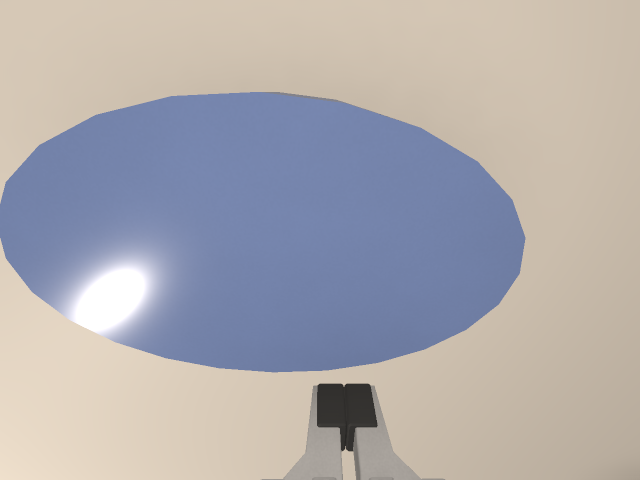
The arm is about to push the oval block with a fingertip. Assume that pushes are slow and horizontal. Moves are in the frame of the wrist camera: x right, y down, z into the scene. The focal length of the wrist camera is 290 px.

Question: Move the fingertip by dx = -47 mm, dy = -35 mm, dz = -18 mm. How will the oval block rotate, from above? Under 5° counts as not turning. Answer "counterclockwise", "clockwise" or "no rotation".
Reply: clockwise
